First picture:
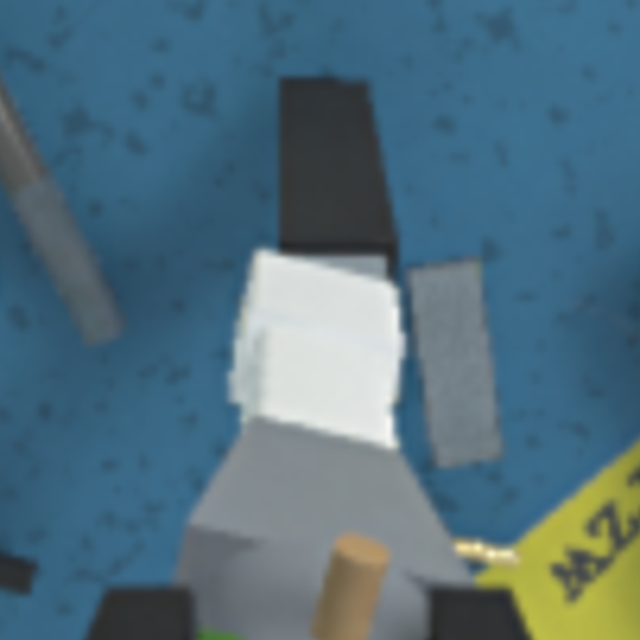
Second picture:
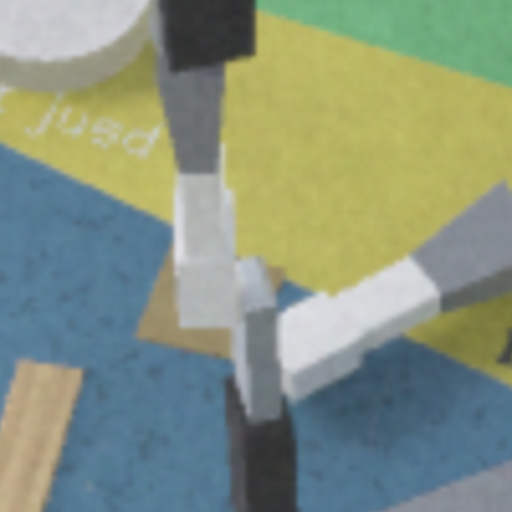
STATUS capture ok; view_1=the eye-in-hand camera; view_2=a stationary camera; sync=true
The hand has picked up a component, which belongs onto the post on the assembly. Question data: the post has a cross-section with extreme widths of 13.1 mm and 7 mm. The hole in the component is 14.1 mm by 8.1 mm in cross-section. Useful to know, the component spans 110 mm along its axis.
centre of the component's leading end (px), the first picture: (315, 311)
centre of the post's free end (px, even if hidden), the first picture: (348, 378)
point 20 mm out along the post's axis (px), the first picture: (354, 442)
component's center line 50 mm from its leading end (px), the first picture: (317, 487)
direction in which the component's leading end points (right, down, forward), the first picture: [-0.06, -0.53, 0.85]
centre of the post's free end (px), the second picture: (252, 278)
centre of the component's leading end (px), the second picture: (208, 292)
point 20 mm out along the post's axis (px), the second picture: (249, 211)
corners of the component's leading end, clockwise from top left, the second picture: (179, 257), (236, 256), (237, 327), (179, 329)
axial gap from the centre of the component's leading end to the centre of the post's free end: 3.9 mm
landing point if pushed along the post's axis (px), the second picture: (208, 305)
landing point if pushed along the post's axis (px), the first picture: (315, 300)

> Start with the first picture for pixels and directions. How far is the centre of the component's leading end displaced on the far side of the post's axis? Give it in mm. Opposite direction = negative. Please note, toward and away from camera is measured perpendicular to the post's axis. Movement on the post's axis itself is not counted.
-10.4

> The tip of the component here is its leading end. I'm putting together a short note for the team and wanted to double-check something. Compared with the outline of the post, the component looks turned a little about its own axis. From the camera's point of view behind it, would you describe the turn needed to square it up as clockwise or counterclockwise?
Counterclockwise

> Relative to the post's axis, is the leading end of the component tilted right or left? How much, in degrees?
right, 1°

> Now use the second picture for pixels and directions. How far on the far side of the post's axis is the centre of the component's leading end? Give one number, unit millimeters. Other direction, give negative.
-6.2

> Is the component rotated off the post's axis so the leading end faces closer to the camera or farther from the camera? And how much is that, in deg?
farther, 1°
